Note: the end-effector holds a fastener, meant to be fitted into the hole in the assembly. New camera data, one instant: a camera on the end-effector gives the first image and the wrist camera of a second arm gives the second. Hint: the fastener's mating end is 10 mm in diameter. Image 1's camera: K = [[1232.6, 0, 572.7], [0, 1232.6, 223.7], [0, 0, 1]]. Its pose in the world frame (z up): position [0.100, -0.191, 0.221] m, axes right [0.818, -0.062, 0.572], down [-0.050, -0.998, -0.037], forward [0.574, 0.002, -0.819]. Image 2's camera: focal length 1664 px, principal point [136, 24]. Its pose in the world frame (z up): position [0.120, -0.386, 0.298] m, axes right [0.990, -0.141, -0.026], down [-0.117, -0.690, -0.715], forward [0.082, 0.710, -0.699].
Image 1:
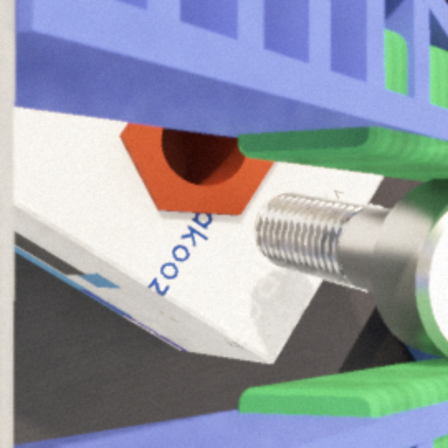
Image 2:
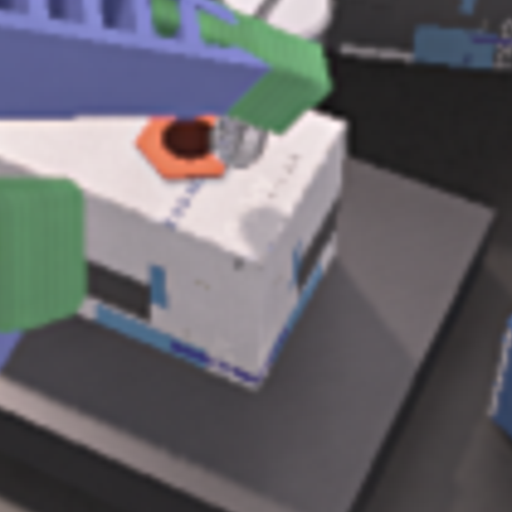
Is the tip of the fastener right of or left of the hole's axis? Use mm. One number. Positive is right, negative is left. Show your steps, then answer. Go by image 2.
Tip at [237, 147], hole at [189, 138]
Gap along the axis ≈ 9.6 mm
Pushed straight in, it lands at [236, 181]
Its miss has a component of 46.9 px right
Scale that way ≈ 5.33 px/mm
Offset = 46.9 / 5.33 = 8.8 mm
So: 8.8

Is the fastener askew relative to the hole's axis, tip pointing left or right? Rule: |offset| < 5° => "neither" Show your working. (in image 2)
Tip at [237, 147]
30 mm back along its center line: [261, 48]
If it were straight, that would be at [239, 31]
The difference has a component of 21.7 px right
At about 5.96 px/mm, that's 21.7 / 5.96 = 3.6 mm
Its rear end leans asin(3.6 / 30) = 7° that way, so its tip points left
So: Left

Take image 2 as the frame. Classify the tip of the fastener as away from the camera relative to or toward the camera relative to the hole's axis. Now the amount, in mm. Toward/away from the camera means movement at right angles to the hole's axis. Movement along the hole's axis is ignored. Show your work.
Image 2: tip at [237, 147], hole at [189, 138]
Image 1: tip at [287, 229], hole at [205, 142]
Let g be the gap along the axis, d the offset away from image 2's camera, and s the offset to the right in image 2
s ≈ 8.8 mm
In image 2 it looks -1.7 mm out along the axis: 0.66 g + 0.75 d - 0.02 s = -1.7
In image 1 it looks 13.4 mm across the axis (down is positive): -0.91 d + 0.42 s = 13.4
Solving: g = 9.8 mm, d = -10.7 mm
So: 10.7 mm toward

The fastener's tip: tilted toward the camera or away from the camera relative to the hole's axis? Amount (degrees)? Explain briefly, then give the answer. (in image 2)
If it were straight, the fastener would be seen about 41° from end-on
It's seen about 35° from end-on
Its rear end leans 41 - 35 = 6° toward the camera, so its tip points away from the camera
So: 6° away
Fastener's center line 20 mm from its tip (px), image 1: [370, 248]
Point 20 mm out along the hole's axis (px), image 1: [260, 127]
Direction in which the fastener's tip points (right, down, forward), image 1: [-0.65, -0.10, 0.75]
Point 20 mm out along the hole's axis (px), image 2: [189, 65]
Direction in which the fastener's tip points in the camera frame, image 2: [-0.09, 0.62, 0.78]
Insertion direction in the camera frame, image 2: [0.03, 0.71, 0.70]
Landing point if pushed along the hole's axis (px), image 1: [260, 232]
